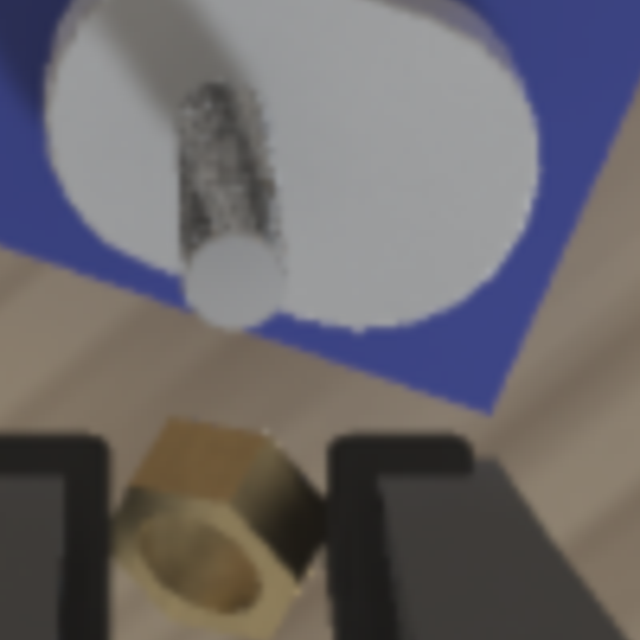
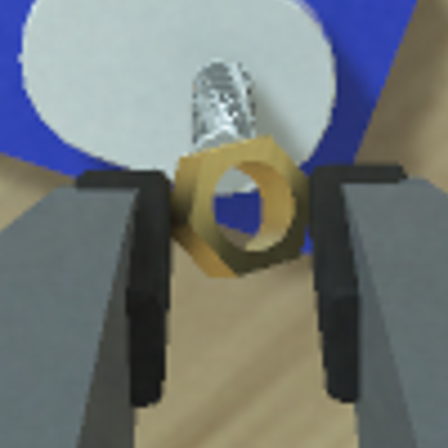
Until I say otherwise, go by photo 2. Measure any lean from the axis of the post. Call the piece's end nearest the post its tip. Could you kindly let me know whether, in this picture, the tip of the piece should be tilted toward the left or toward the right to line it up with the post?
The tip should be tilted toward the right.
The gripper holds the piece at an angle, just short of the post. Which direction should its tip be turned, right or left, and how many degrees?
Right, 26 degrees
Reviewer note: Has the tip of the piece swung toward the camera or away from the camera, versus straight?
The tip has swung 23° away from the camera.
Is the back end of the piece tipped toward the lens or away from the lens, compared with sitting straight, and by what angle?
Toward the lens, 23°
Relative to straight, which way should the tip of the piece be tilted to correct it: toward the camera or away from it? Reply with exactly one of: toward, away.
toward
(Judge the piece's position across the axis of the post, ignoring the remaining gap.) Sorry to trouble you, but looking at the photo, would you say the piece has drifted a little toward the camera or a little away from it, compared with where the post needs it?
toward
